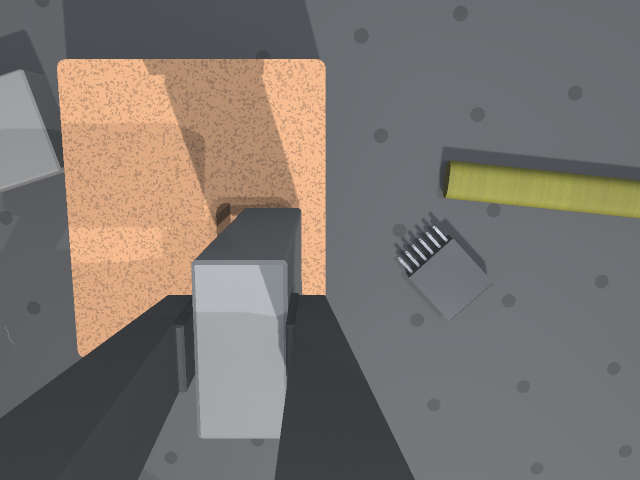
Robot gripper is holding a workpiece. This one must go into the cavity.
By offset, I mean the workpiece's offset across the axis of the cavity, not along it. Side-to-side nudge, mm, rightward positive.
-6.8 mm
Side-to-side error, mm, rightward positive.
6.8 mm
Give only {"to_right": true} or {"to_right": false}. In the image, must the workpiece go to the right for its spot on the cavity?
{"to_right": false}
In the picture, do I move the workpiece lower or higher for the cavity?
Move it lower in the picture.
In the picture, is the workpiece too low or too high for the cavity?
It's too high in the picture.
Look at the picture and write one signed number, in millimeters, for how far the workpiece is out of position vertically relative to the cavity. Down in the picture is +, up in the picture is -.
-1.3 mm
